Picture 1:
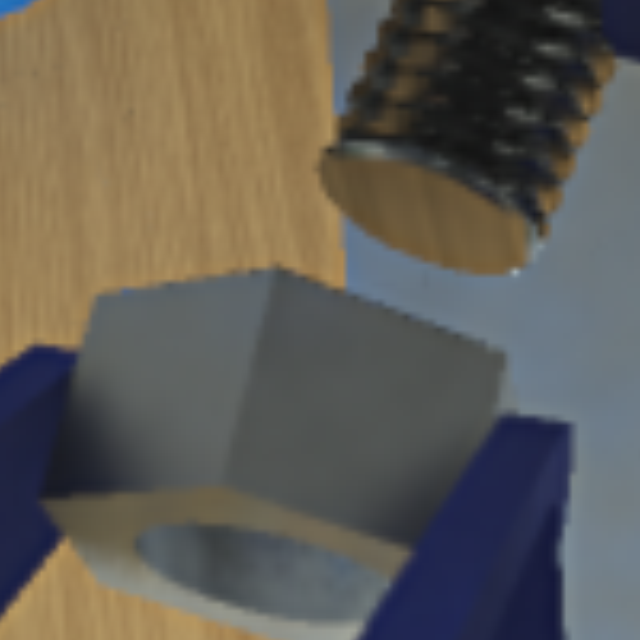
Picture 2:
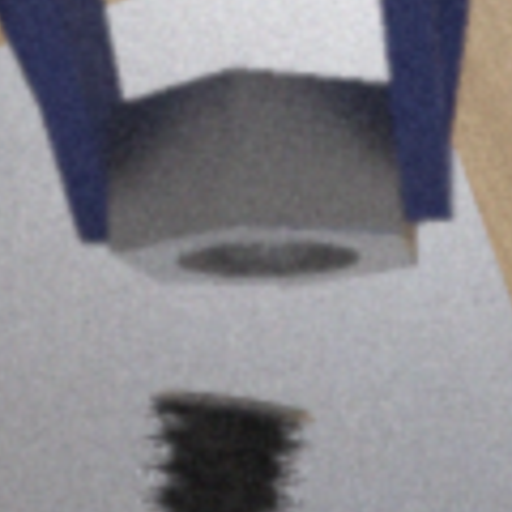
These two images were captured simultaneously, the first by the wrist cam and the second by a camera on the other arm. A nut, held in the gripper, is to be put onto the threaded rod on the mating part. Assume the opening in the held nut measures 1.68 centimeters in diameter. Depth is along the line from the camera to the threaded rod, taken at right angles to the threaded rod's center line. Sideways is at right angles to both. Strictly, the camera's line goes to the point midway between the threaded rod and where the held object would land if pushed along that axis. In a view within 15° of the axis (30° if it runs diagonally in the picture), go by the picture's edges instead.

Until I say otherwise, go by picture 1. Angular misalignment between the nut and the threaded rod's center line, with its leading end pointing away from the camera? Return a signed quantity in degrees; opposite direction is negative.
4
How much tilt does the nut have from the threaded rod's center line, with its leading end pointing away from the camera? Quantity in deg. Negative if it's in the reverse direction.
4
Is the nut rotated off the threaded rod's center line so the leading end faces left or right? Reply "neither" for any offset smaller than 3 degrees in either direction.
left
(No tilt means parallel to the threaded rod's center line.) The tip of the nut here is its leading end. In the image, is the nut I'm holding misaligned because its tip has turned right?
No
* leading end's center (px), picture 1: (317, 371)
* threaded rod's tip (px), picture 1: (424, 217)
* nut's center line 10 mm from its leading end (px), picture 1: (281, 520)
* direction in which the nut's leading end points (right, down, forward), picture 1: [0.12, -0.91, 0.39]
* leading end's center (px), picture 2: (268, 260)
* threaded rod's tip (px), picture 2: (233, 403)
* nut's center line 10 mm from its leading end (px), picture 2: (268, 152)
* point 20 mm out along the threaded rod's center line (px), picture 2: (265, 189)
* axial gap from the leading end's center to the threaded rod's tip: 13.0 mm
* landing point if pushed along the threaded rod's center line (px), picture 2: (247, 402)
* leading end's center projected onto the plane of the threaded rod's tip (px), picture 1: (393, 193)
